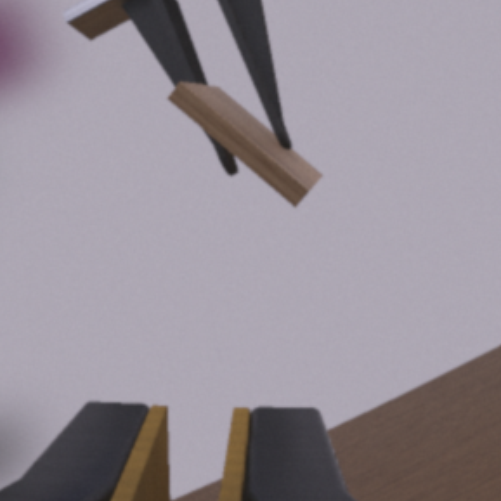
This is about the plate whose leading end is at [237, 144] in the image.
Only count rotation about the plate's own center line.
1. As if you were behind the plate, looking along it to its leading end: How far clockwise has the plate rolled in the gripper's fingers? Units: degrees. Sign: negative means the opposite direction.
+25.0
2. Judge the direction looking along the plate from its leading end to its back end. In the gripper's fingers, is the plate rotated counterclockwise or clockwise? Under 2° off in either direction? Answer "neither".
counterclockwise
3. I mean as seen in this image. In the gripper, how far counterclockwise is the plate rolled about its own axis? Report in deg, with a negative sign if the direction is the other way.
+25.0
